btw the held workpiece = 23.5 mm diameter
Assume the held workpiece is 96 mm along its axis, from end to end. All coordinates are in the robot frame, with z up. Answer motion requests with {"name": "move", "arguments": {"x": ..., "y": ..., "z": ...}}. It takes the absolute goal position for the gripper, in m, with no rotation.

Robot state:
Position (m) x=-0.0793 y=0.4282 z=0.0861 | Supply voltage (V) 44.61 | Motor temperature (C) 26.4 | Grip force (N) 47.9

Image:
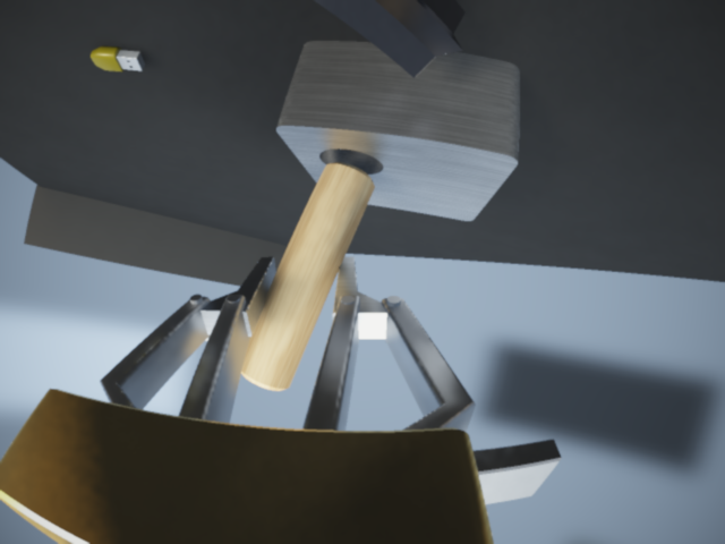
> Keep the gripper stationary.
{"name": "move", "arguments": {"x": -0.0793, "y": 0.4282, "z": 0.0861}}
